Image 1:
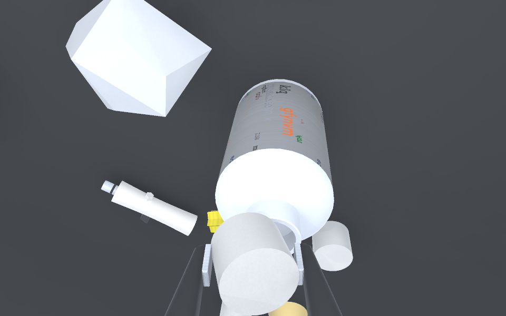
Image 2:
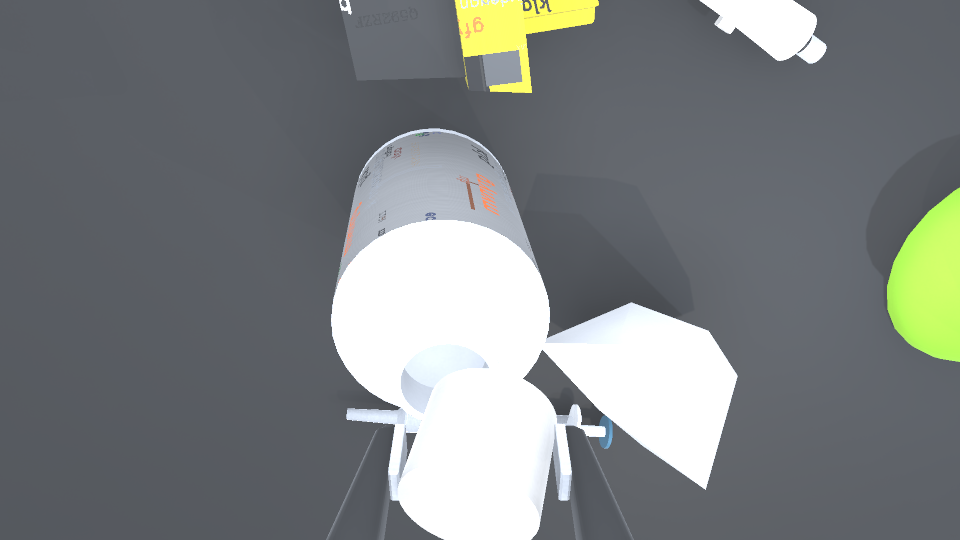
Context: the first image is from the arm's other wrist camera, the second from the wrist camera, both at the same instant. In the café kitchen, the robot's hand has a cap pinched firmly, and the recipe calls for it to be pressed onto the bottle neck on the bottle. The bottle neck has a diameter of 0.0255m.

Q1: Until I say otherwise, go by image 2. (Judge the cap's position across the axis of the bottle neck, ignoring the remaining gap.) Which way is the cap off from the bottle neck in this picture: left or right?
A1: right
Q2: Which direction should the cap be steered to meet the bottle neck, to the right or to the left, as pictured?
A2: It should be steered to the left.
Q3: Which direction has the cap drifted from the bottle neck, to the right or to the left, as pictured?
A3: It has drifted to the right.
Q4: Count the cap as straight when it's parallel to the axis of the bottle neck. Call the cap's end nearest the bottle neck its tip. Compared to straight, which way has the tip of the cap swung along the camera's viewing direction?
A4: Toward the camera
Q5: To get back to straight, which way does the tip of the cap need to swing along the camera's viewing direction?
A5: Away from the camera
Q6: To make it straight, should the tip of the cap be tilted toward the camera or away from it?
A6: The tip should be tilted 10.4° away from the camera.
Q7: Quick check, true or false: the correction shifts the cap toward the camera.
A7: True
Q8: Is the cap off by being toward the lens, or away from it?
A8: Away from the lens, 5.0 mm.
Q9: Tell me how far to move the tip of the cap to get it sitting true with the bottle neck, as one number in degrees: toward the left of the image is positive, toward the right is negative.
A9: 18.5°
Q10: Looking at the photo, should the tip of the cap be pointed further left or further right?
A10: It should be pointed further left.
